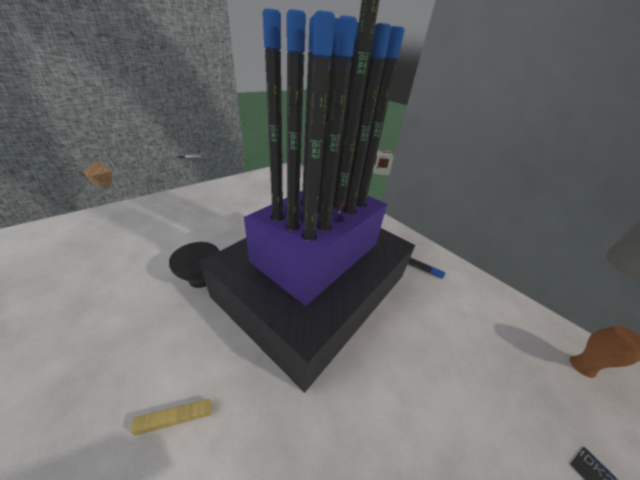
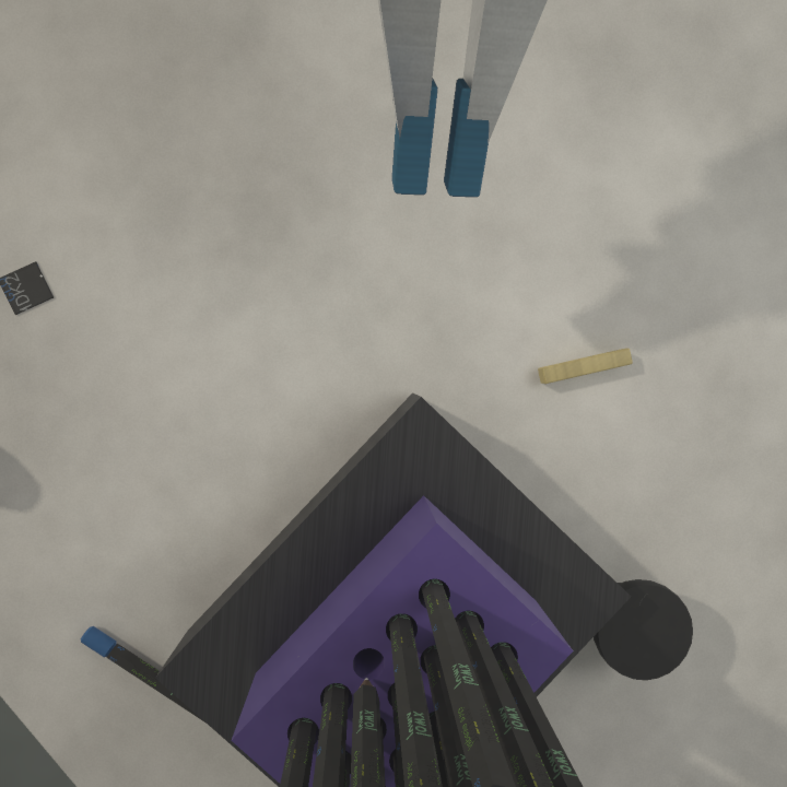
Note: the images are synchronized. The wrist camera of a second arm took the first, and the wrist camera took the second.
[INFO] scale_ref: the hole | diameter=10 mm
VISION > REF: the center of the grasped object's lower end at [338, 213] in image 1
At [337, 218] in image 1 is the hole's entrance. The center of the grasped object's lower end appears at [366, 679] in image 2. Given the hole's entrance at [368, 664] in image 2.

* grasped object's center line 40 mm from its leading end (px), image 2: [366, 762]

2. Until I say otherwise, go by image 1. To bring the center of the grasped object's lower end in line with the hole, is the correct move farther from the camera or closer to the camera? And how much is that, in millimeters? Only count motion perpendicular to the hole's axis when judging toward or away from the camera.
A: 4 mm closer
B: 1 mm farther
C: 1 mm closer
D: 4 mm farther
A

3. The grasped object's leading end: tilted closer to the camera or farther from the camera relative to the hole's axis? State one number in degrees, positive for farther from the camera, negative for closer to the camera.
0.0
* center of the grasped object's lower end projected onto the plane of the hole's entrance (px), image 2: [366, 676]
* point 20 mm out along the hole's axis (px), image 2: [369, 698]
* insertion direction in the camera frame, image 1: [-0.08, 0.78, 0.63]
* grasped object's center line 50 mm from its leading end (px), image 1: [349, 142]
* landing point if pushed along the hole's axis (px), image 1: [338, 215]
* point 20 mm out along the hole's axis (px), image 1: [341, 193]
